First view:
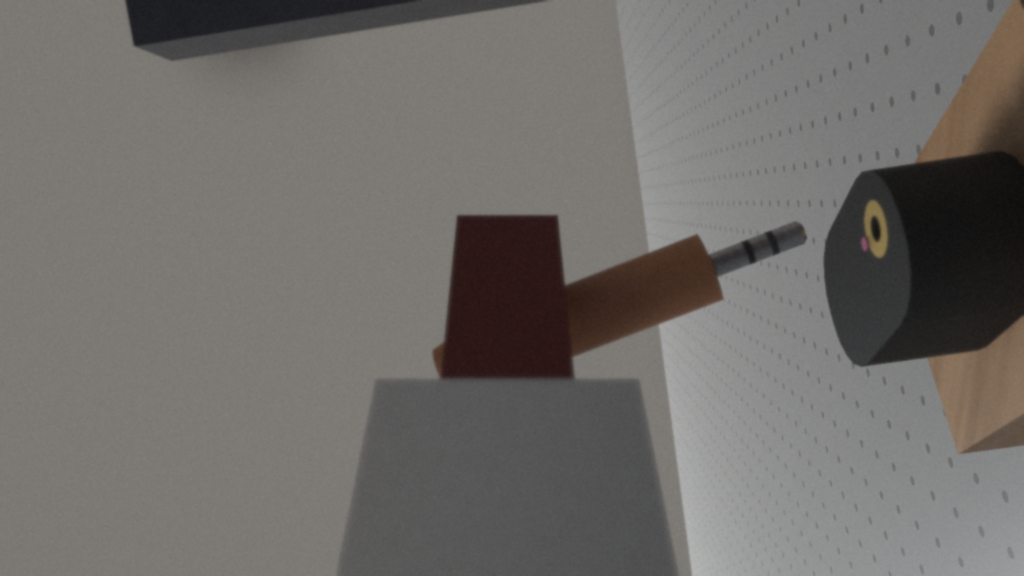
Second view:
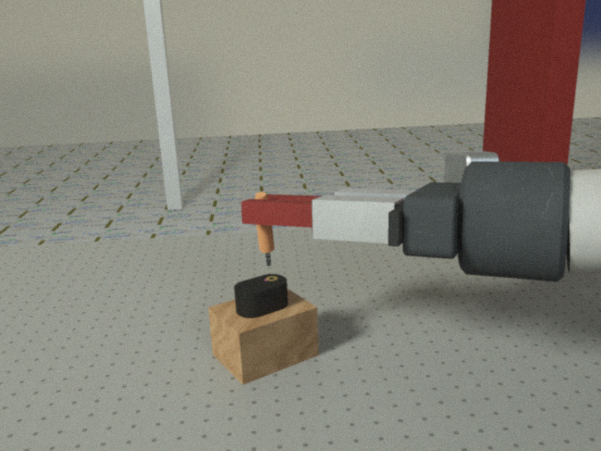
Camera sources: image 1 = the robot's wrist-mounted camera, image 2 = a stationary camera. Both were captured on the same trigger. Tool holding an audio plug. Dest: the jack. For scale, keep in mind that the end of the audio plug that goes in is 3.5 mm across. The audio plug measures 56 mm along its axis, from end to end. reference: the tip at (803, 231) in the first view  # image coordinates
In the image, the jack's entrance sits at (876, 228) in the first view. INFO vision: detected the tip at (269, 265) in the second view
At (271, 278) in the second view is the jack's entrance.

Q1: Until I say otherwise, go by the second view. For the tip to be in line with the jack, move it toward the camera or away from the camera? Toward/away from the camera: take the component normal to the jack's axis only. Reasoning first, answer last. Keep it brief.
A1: The second view: tip at (269, 265), jack at (271, 278)
The first view: tip at (803, 231), jack at (876, 228)
Let g be the gap along the axis, d the offset away from the second view's camera, and s the offset to the right in the second view
s ≈ -1.4 mm
In the second view it looks 9.3 mm out along the axis: 0.92 g + 0.4 d = 9.3
In the first view it looks -1.2 mm across the axis (down is positive): -1.0 d + 0.08 s = -1.2
Solving: g = 9.6 mm, d = 1.1 mm
So: toward
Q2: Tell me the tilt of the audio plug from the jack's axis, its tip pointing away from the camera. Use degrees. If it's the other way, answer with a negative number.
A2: 13
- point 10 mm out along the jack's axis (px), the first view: (804, 239)
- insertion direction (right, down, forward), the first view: [0.99, -0.14, -0.04]
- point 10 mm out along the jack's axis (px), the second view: (271, 265)
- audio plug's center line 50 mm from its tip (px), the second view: (261, 202)
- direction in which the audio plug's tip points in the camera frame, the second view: [0.07, 0.84, 0.53]
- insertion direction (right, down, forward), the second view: [0.04, 0.95, 0.32]
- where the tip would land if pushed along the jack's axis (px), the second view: (269, 278)
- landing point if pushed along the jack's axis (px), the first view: (871, 221)
